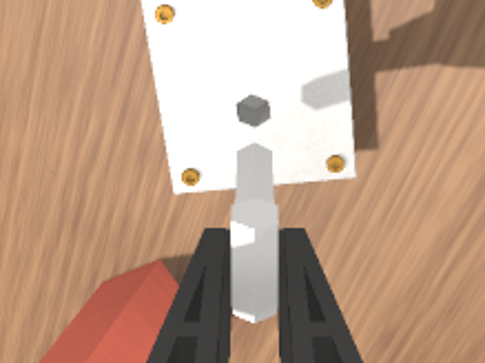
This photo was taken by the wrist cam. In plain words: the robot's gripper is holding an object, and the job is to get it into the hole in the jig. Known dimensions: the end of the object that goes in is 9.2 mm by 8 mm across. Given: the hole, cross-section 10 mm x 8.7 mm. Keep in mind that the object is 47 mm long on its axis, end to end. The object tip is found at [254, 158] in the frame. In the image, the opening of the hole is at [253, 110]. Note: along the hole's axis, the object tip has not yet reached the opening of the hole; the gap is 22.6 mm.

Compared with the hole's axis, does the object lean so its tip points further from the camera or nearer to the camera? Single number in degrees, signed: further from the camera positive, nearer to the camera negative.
0
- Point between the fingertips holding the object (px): [254, 241]
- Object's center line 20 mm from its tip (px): [254, 209]
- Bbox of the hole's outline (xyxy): [236, 94, 270, 127]
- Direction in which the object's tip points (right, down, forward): [0.00, -0.34, 0.94]
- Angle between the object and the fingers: 0°
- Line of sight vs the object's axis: 31°
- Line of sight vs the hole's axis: 27°
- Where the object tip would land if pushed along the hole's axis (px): [254, 113]
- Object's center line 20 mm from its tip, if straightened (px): [254, 209]
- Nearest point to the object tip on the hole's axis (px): [253, 155]
